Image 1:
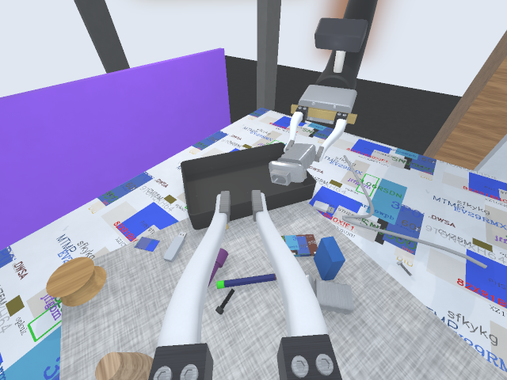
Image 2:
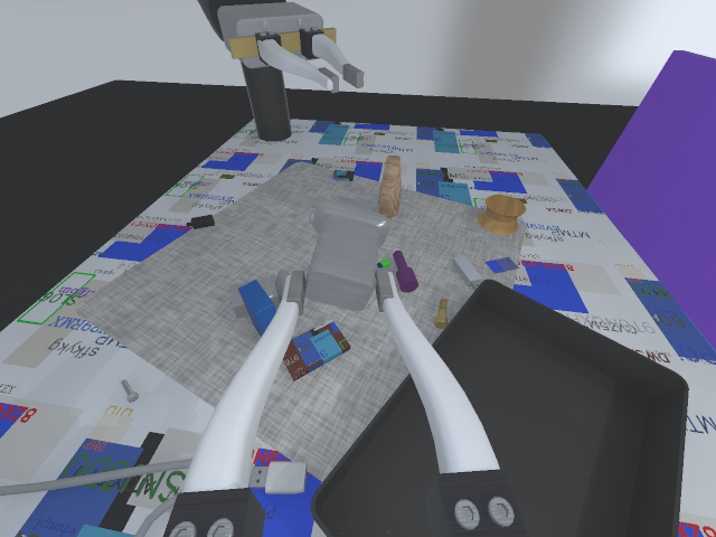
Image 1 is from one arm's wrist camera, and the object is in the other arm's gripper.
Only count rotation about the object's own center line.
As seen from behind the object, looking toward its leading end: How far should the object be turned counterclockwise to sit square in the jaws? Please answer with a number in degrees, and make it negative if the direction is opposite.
14
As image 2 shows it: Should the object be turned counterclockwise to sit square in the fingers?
yes
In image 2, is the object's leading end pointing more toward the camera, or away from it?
away
